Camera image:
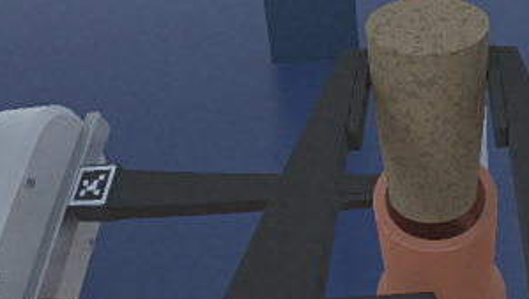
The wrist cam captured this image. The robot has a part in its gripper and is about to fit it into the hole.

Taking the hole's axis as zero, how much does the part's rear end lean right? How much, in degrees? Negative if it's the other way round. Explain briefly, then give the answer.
Tip at (432, 193)
30 mm back along its center line: (429, 82)
If it were straight, that would be at (427, 111)
The difference has a component of 2.9 px right
At about 5.01 px/mm, that's 2.9 / 5.01 = 0.6 mm
Its rear end leans asin(0.6 / 30) = 1° that way, so its tip points left
So: +1
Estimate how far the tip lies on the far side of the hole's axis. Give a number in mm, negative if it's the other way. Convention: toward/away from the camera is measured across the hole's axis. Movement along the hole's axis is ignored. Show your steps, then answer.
Tip at (432, 193), hole at (435, 196)
Gap along the axis ≈ 6.8 mm
Pushed straight in, it lands at (433, 209)
Its miss has a component of 12.6 px towards the camera
Scale that way ≈ 3.59 px/mm
Offset = 12.6 / 3.59 = 3.5 mm
So: -3.5
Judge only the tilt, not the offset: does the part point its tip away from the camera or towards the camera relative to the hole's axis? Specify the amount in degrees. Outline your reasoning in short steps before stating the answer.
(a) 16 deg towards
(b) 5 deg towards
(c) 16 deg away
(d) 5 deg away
If it were straight, the part would be seen about 33° from end-on
It's seen about 49° from end-on
Its rear end leans 49 - 33 = 16° away from the camera, so its tip points towards the camera
So: a
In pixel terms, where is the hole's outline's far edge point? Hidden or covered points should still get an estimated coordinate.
(432, 156)
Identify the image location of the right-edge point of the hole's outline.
(485, 193)
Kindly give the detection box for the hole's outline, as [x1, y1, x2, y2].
[384, 156, 485, 240]
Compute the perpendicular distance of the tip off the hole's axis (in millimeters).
3.6 mm
